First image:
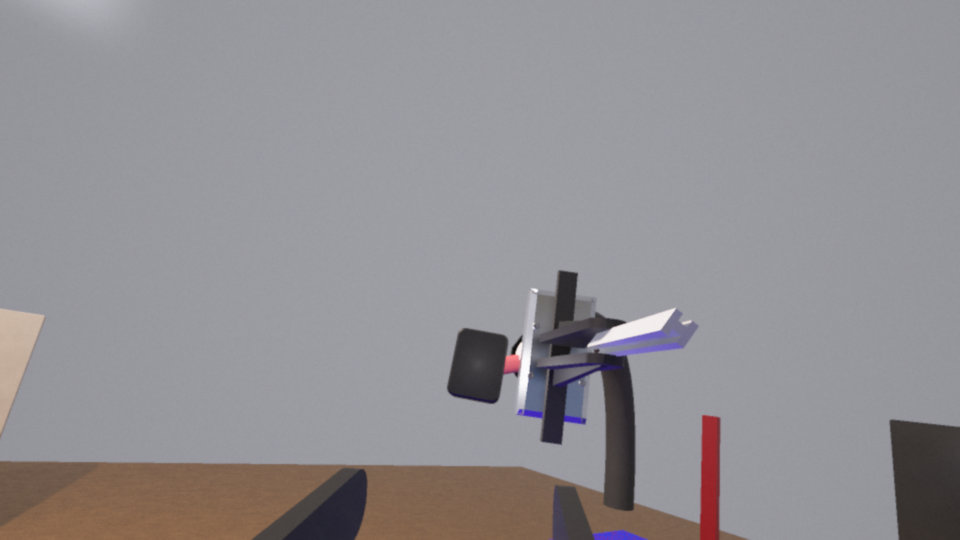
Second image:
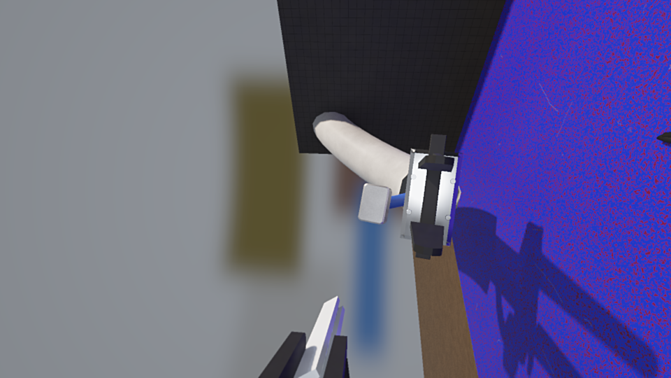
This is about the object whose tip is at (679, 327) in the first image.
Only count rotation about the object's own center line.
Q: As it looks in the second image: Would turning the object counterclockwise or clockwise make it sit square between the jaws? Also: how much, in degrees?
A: 31 deg clockwise

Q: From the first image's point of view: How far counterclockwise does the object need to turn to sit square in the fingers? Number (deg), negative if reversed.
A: 31

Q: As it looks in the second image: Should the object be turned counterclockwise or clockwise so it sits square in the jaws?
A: clockwise
